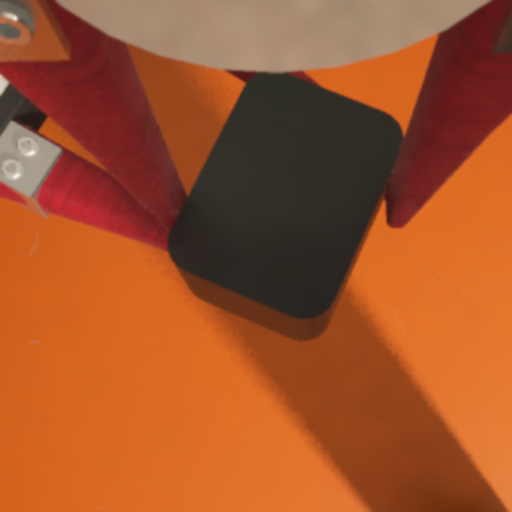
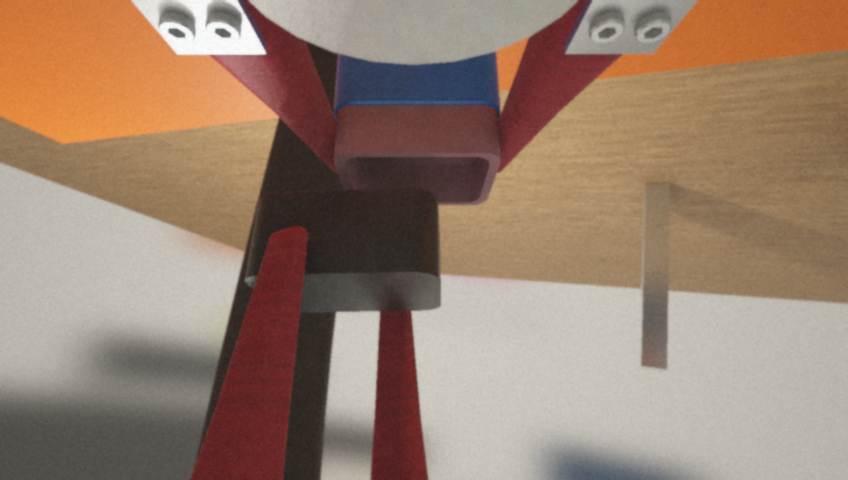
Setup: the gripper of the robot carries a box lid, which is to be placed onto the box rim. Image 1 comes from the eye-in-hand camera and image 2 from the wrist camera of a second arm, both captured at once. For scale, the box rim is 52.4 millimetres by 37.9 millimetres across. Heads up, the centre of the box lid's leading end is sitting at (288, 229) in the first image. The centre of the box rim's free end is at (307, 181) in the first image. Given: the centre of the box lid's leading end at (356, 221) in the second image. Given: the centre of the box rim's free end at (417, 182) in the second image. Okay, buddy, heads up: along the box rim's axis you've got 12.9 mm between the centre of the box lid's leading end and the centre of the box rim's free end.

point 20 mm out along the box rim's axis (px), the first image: (313, 151)
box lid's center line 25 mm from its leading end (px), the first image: (287, 191)
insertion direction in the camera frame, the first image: [-0.06, 0.18, 0.98]
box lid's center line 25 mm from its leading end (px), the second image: (351, 291)
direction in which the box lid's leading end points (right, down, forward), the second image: [0.00, -0.92, 0.39]
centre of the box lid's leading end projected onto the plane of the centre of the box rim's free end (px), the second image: (358, 187)
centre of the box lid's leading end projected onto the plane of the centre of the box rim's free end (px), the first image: (286, 244)
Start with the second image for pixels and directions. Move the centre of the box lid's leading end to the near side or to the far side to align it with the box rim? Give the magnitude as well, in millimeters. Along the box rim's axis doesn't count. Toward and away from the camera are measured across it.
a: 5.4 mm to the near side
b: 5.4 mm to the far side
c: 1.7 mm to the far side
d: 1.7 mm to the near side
a
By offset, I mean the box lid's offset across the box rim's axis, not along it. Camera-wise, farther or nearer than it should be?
Farther
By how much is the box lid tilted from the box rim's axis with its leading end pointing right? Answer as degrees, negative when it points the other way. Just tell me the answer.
0.4
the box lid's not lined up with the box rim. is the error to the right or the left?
to the left
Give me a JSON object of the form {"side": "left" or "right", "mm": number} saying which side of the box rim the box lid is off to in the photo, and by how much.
{"side": "left", "mm": 20.4}
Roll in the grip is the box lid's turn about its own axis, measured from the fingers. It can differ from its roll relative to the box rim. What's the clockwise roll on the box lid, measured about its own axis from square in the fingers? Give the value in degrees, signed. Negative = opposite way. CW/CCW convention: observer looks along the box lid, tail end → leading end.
24.8
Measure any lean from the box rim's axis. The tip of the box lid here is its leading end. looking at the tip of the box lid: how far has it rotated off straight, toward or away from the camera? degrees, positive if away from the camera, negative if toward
+4.1°
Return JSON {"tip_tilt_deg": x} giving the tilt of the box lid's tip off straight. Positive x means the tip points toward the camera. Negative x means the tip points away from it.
{"tip_tilt_deg": -4.1}
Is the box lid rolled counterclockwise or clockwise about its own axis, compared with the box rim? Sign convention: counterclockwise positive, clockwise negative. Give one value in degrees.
3.7
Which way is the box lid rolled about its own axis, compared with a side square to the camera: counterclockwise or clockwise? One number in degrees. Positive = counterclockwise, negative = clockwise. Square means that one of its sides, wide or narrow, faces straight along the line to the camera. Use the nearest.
13.1
